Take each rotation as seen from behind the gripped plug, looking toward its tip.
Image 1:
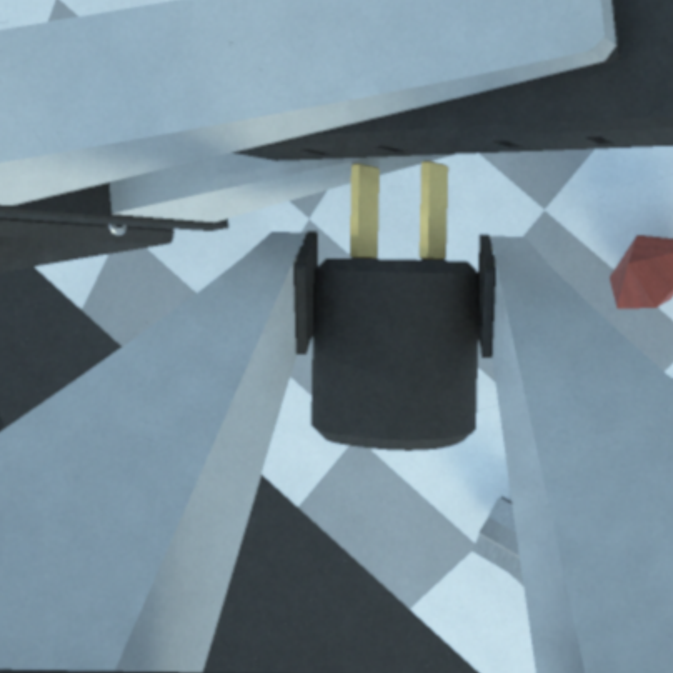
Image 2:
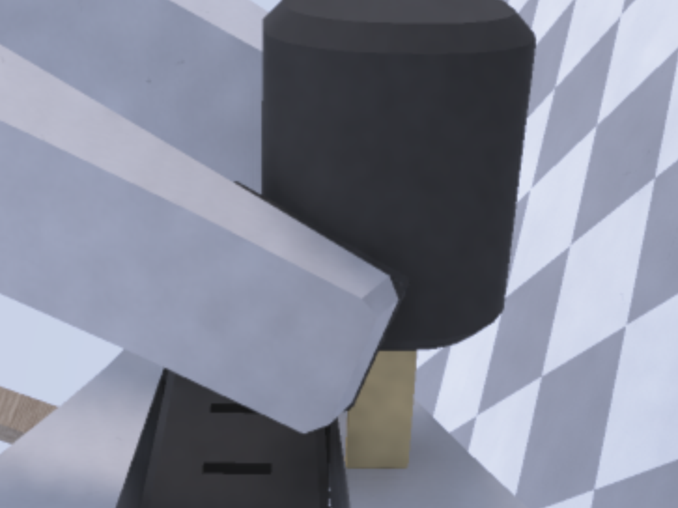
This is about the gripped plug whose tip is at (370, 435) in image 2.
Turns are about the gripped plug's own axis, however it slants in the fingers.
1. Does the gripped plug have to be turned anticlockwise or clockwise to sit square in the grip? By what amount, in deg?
clockwise, 29°

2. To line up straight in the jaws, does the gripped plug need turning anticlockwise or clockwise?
clockwise
